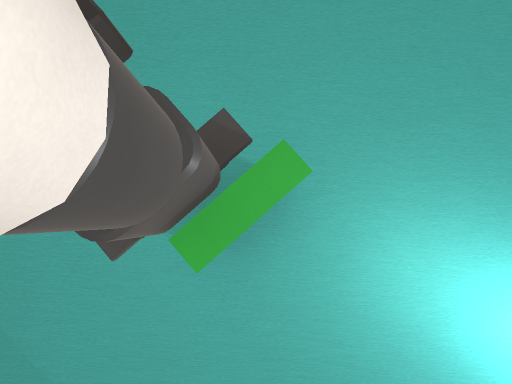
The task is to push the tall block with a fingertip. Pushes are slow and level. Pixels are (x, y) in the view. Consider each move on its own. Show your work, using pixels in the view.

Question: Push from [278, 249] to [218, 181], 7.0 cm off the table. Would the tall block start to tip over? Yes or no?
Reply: Center of mass: [244, 209]
The push is 7.0 cm up, and the edge of the base is 0.9 cm past the center of mass.
Tipping takes table friction over about 0.1, and most tables have more.
Answer: Yes

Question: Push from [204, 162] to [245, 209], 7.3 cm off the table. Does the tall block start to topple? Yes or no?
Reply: Center of mass: [244, 209]
The push is 7.3 cm up, and the edge of the base is 0.9 cm past the center of mass.
Tipping takes table friction over about 0.1, and most tables have more.
Answer: Yes
